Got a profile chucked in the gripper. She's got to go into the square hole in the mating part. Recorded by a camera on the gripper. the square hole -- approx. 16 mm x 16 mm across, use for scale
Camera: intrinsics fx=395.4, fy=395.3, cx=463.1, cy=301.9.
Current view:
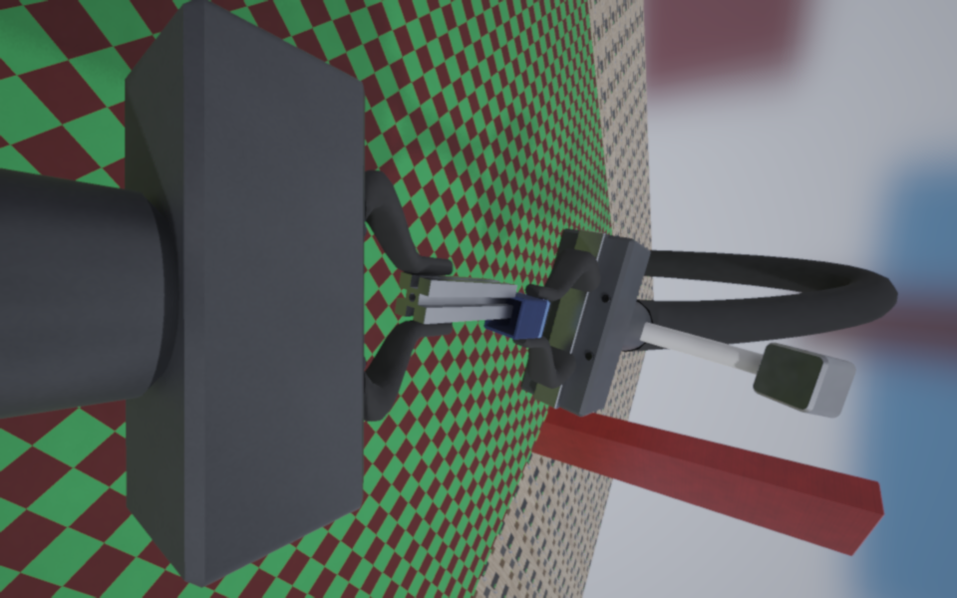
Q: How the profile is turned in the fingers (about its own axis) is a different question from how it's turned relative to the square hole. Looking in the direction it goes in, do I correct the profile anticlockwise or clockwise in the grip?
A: anticlockwise
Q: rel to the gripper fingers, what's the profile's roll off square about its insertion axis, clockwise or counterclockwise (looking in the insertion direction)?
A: clockwise
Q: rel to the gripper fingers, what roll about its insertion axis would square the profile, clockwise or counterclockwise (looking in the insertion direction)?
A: counterclockwise
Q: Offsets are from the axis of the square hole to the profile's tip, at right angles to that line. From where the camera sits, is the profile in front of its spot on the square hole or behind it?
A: behind
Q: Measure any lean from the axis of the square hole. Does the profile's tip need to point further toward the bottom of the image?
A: Yes
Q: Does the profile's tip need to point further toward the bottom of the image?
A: Yes
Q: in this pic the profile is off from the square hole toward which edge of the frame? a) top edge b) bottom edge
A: a
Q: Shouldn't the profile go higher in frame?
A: No
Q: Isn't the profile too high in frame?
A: Yes
